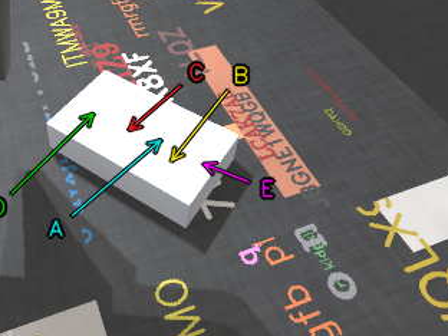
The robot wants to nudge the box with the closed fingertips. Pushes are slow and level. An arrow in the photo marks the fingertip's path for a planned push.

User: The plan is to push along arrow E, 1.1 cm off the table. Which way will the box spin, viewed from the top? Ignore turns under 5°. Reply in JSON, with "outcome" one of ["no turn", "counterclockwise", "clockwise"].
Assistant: {"outcome": "no turn"}
